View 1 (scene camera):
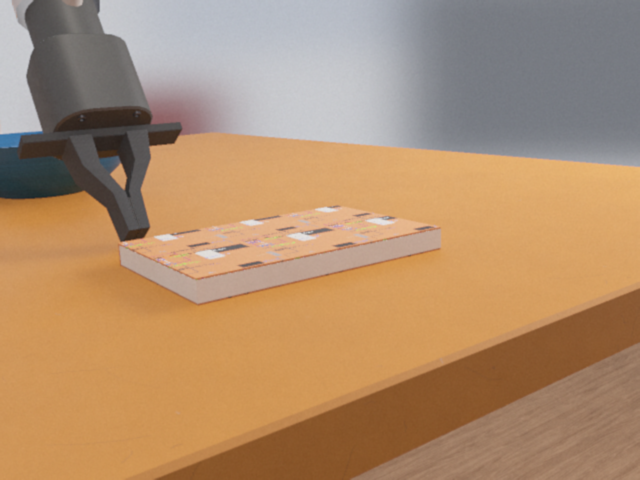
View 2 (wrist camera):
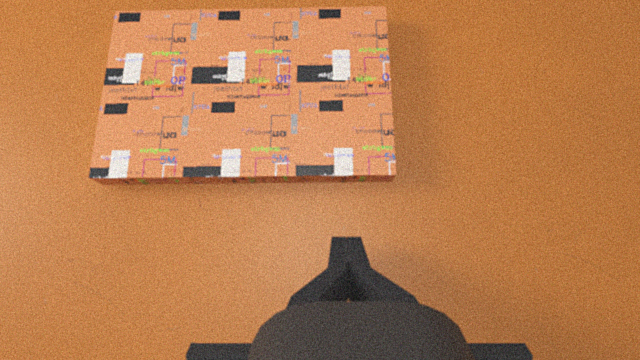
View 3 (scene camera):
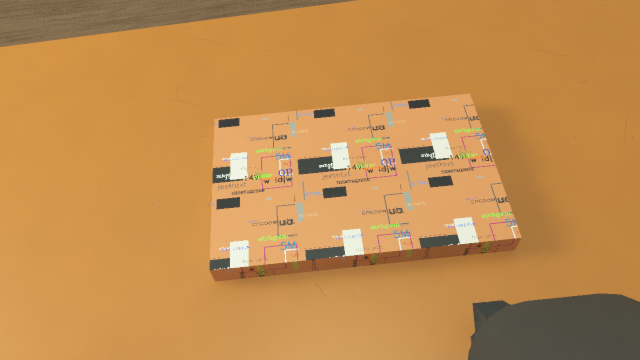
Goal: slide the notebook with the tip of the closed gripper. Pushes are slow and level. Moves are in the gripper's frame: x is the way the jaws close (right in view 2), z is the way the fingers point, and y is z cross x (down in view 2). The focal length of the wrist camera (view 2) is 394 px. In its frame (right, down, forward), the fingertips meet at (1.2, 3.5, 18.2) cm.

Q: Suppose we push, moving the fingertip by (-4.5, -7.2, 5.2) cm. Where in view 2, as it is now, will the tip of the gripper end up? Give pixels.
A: (256, 84)

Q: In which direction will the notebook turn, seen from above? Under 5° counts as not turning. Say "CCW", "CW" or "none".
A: CCW
